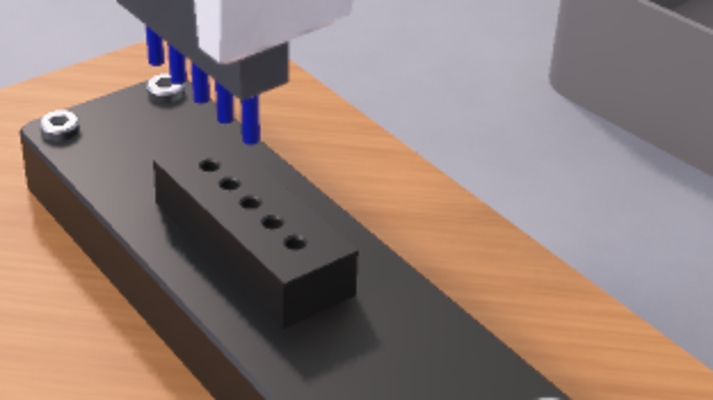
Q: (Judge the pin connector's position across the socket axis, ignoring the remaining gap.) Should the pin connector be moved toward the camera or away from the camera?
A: away from the camera

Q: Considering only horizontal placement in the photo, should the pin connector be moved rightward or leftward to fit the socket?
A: It should be moved rightward.

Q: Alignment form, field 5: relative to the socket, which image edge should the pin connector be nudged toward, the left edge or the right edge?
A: Right edge

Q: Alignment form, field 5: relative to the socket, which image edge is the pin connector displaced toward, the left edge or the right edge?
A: Left edge
